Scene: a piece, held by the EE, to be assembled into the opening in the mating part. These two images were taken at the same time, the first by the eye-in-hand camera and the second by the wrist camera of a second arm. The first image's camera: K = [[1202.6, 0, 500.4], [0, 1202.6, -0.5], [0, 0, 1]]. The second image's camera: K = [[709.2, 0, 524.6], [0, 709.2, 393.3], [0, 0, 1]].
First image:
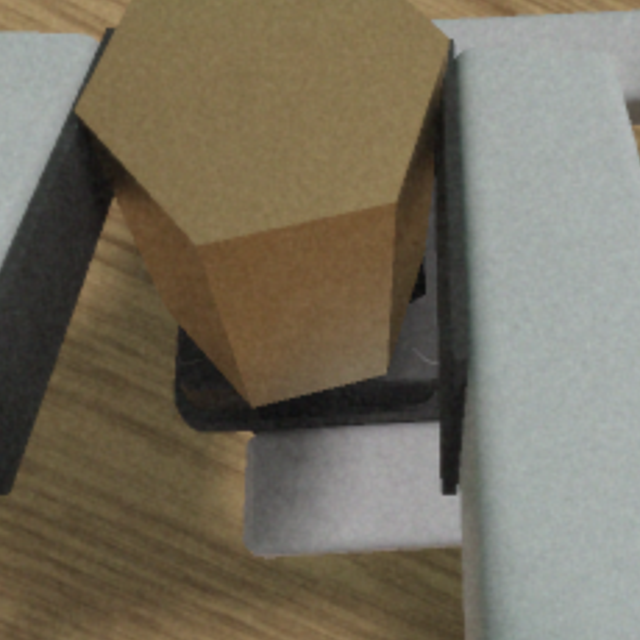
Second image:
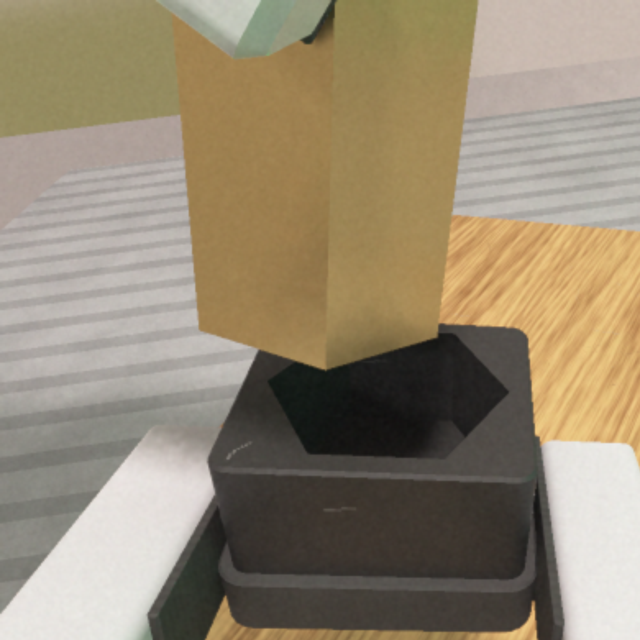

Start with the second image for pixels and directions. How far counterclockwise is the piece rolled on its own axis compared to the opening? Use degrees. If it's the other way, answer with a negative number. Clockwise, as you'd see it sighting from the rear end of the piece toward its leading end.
-18
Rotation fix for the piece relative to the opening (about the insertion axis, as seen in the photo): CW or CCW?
CCW
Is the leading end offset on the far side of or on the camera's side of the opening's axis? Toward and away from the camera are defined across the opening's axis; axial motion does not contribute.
far side
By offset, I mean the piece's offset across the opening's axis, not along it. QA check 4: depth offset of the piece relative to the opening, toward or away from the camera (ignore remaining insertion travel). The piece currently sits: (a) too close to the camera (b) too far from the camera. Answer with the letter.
b
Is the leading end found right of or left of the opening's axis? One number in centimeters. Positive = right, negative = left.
-0.68
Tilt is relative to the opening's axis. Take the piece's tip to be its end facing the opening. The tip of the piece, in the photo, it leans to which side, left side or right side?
left
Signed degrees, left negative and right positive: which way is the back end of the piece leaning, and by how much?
+6°
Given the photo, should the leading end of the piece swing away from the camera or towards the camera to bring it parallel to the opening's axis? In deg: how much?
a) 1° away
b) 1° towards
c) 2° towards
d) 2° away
d
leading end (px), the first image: (298, 279)
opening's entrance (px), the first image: (318, 234)
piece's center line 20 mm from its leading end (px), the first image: (288, 206)
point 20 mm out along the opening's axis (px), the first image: (323, 179)
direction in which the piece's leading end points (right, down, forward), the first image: [-0.09, 0.52, 0.85]
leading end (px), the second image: (322, 303)
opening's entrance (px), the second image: (390, 386)
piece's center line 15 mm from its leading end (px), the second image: (325, 165)
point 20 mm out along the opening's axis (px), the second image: (384, 223)
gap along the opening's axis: 0.93 cm
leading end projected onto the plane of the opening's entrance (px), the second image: (329, 372)
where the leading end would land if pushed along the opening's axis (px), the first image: (297, 299)
